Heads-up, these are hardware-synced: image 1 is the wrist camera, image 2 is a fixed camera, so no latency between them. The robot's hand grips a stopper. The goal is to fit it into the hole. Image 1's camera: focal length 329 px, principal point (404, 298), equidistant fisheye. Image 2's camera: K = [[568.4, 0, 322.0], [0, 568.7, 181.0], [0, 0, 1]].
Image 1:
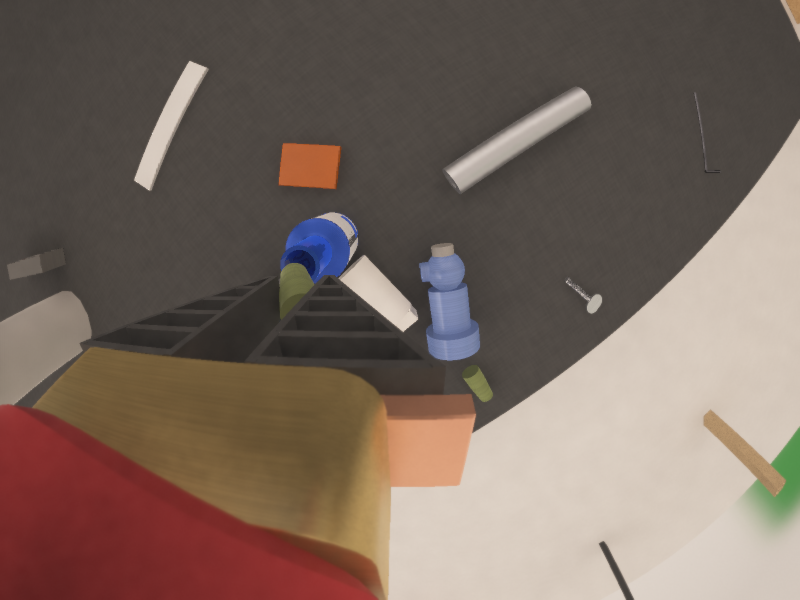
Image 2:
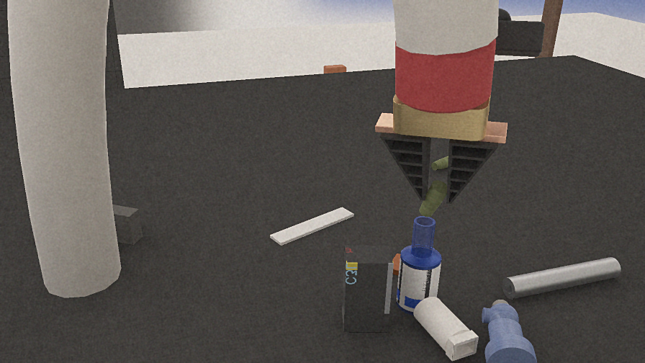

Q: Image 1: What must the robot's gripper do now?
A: Tilt the stopper's rear end 20° to the left and 11° toward the top of the picture, pivoting on its tip. Shift the stopper 2.0 mm toward the top of the picture. Then guide it straight in.
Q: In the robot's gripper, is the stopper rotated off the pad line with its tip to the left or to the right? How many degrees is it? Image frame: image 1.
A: 22° left
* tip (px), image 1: (294, 275)
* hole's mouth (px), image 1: (299, 265)
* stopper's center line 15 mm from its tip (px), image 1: (297, 291)
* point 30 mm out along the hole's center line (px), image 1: (278, 284)
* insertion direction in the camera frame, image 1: [-0.04, -0.31, 0.95]
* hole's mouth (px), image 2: (424, 221)
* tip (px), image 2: (425, 212)
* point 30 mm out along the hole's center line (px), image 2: (428, 190)
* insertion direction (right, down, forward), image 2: [-0.02, 0.90, 0.44]
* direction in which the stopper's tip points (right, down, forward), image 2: [-0.28, 0.70, 0.66]
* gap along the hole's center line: 10.3 mm
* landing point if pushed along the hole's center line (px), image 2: (424, 222)
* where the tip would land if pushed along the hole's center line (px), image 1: (300, 270)
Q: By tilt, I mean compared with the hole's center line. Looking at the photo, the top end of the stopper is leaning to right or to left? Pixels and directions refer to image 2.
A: right
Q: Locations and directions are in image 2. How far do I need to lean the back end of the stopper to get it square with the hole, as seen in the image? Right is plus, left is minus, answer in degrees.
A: -18°
